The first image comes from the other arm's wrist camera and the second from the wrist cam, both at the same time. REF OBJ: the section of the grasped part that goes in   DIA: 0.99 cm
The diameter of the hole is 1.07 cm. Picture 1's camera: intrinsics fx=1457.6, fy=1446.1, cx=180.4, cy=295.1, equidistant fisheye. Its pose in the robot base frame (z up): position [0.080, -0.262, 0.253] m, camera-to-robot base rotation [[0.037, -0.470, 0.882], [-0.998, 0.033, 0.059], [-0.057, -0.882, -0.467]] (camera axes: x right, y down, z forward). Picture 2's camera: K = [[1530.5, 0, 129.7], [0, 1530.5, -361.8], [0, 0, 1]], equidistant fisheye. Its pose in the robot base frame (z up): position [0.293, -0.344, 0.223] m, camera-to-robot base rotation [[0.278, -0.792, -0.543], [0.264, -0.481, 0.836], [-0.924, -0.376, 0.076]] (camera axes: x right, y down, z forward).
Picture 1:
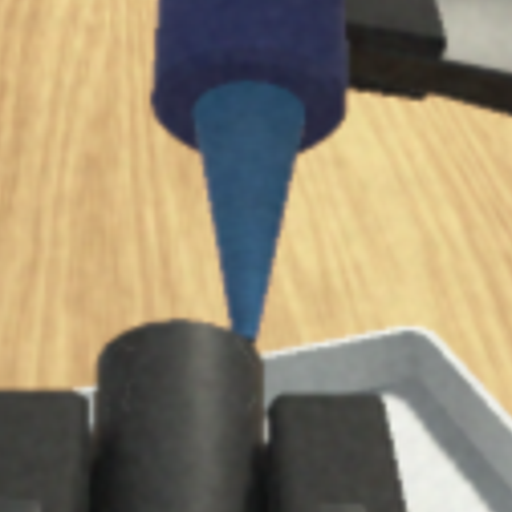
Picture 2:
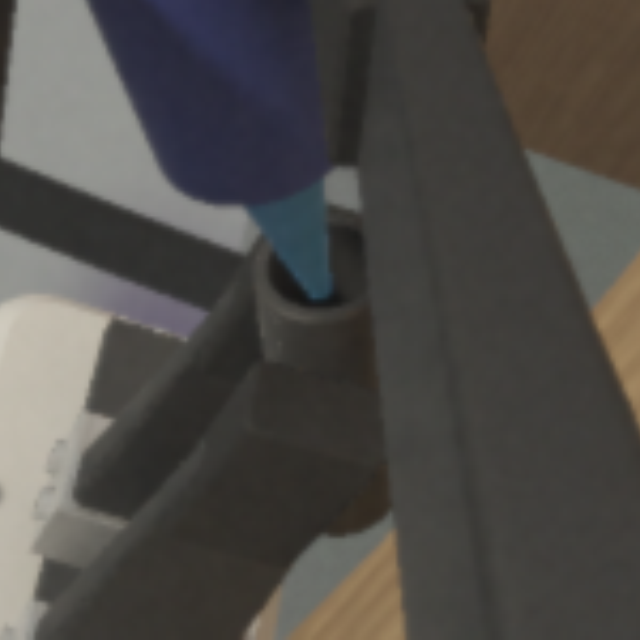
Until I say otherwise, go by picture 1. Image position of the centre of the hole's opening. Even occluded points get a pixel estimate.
[179, 365]
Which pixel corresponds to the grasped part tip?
[244, 341]
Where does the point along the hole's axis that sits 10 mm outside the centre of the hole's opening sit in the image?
[181, 266]
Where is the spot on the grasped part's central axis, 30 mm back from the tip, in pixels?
[250, 47]
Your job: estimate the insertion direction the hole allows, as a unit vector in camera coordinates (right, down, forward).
[-0.01, 0.80, -0.61]
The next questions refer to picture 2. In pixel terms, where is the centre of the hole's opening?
[322, 265]
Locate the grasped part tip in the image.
[319, 290]
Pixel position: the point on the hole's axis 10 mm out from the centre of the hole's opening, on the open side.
[317, 197]
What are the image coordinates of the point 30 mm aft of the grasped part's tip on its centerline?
[237, 69]
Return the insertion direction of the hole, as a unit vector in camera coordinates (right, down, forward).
[0.13, 0.88, 0.46]
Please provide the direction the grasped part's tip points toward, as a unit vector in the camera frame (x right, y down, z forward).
[0.29, 0.85, 0.44]
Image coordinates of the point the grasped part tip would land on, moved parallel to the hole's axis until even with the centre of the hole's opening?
[321, 308]
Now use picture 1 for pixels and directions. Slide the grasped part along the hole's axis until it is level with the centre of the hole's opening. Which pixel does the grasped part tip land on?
[245, 369]
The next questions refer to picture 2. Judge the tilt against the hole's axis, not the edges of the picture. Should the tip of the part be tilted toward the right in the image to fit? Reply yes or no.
no
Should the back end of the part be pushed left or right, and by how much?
Right, 9°
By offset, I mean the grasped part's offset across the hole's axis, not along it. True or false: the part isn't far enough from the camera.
True
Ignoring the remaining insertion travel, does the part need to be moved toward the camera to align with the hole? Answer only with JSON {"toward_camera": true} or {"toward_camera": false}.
{"toward_camera": false}
